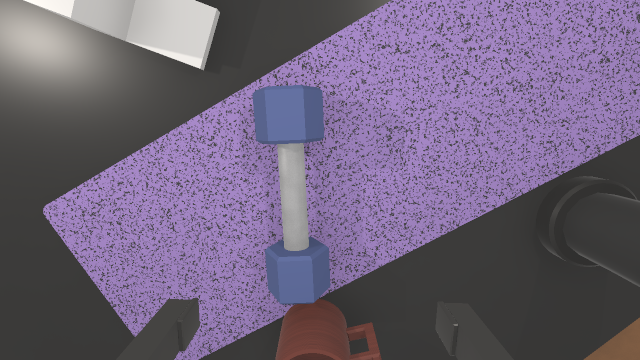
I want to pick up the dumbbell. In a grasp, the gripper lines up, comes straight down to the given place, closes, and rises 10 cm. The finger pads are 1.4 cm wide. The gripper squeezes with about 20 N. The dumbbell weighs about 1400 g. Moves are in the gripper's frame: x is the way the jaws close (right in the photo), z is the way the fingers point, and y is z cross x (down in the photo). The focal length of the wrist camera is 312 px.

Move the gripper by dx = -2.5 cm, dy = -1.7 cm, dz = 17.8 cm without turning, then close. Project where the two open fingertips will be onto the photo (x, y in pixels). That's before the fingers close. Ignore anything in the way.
[241, 189] and [346, 191]

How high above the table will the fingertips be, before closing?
0.8 cm

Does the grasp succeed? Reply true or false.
true

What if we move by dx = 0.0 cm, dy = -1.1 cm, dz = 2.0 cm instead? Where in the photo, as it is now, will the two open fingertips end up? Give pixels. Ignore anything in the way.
[213, 267] and [423, 270]

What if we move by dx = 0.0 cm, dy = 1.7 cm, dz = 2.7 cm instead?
[220, 310] and [415, 313]
